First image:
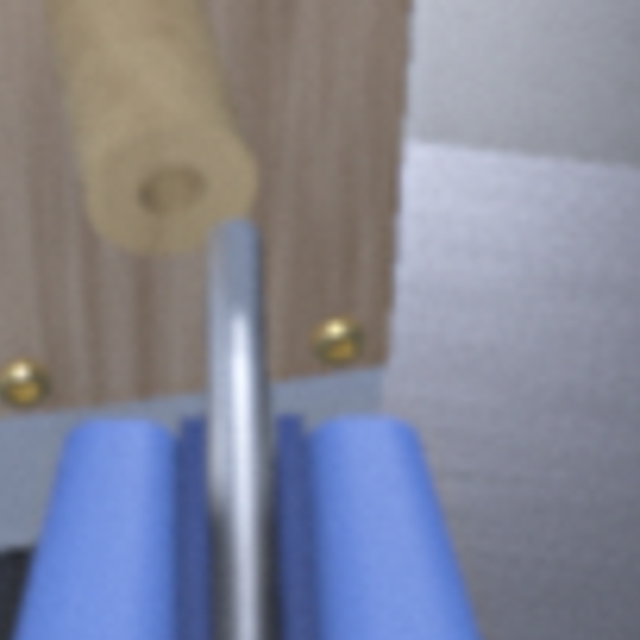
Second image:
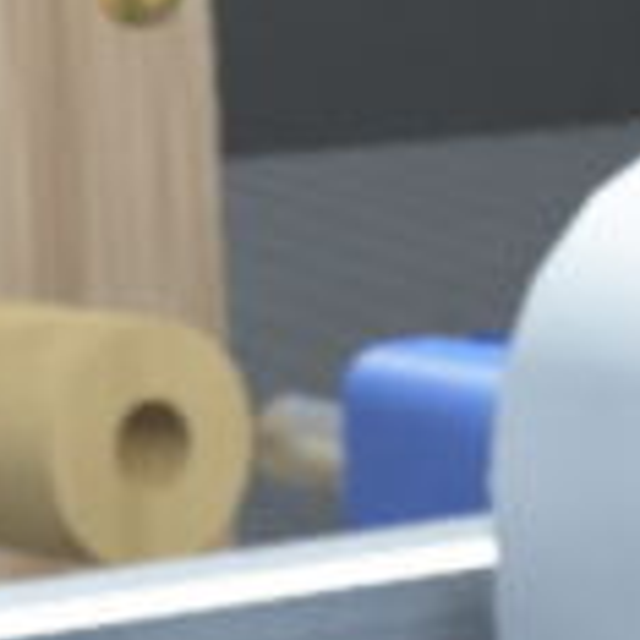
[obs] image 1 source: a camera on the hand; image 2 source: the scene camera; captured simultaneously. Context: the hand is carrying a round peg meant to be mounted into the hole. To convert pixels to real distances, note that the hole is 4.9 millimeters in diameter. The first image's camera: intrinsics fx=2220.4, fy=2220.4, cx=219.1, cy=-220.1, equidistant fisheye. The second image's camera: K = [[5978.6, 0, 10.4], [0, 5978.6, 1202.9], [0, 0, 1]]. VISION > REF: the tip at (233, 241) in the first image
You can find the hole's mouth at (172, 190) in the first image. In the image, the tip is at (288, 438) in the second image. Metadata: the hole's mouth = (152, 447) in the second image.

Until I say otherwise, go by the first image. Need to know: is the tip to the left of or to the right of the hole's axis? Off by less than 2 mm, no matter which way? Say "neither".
right

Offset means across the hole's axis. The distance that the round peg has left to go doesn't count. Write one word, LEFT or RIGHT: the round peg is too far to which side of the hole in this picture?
RIGHT

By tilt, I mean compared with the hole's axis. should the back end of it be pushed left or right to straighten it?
right

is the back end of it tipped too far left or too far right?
left

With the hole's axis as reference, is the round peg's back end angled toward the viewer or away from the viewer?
toward

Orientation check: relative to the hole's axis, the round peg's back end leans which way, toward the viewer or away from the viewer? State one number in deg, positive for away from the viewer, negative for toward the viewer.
-2.4
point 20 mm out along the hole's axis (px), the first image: (225, 385)
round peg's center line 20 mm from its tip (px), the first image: (239, 450)
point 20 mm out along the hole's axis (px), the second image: (412, 485)
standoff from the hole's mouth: 6.9 mm
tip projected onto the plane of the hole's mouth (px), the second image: (201, 426)
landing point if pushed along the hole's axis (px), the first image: (214, 179)

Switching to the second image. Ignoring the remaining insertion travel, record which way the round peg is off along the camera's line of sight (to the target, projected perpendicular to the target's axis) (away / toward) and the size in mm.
Away, 2.9 mm

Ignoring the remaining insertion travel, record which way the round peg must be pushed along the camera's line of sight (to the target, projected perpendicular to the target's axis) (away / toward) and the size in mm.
Toward, 2.9 mm
